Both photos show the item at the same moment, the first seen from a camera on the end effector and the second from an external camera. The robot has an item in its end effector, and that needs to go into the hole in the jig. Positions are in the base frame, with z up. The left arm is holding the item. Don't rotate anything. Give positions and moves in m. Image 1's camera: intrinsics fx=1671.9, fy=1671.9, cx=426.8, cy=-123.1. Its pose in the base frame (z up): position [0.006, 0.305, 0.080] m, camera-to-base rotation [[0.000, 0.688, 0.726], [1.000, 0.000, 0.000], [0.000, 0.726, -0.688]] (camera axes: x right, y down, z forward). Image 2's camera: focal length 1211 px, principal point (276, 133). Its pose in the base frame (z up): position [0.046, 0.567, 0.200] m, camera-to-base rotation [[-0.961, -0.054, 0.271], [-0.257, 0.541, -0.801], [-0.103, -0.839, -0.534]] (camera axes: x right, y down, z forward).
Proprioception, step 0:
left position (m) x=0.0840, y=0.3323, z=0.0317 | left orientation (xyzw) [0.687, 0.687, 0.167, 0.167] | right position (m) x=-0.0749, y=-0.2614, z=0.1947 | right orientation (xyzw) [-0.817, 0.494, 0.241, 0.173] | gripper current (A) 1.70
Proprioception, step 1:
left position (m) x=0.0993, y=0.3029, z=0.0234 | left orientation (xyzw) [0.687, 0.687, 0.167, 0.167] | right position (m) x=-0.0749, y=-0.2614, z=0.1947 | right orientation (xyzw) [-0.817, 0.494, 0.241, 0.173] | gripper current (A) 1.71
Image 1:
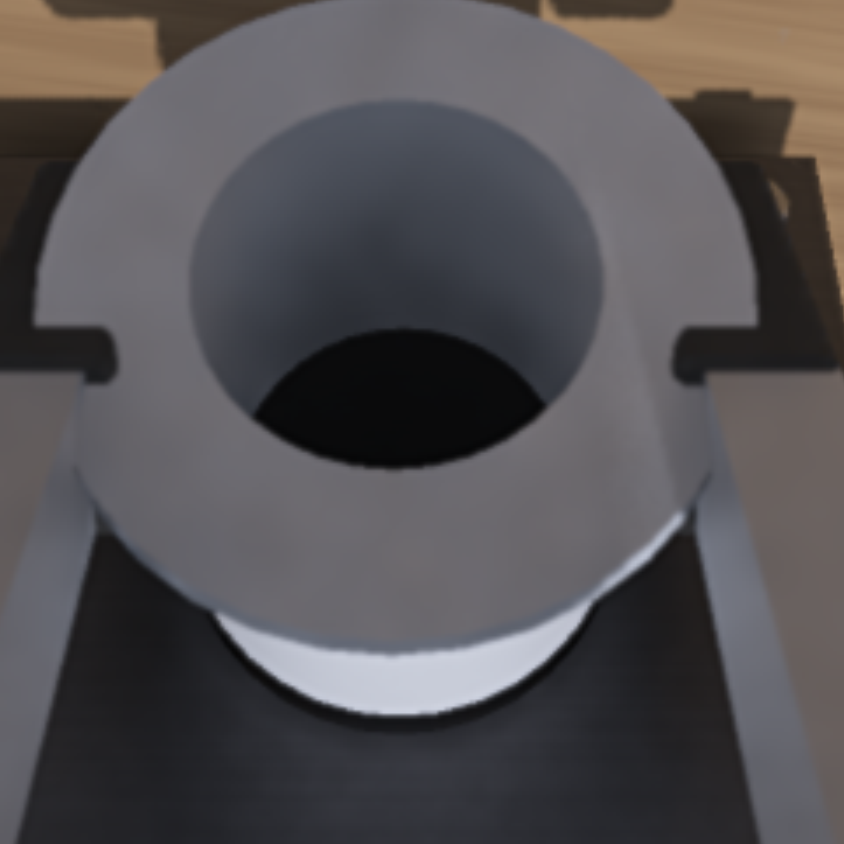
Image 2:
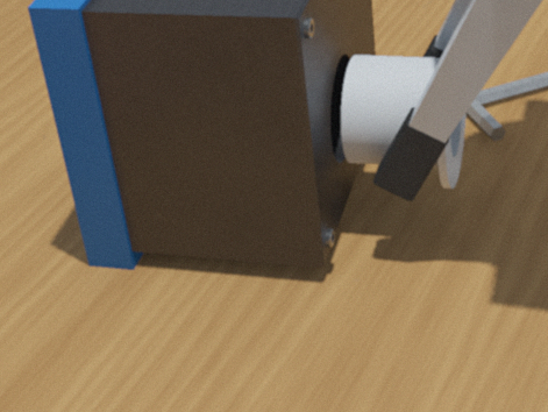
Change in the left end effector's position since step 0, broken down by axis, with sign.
x=0.0153, y=-0.0294, z=-0.0083
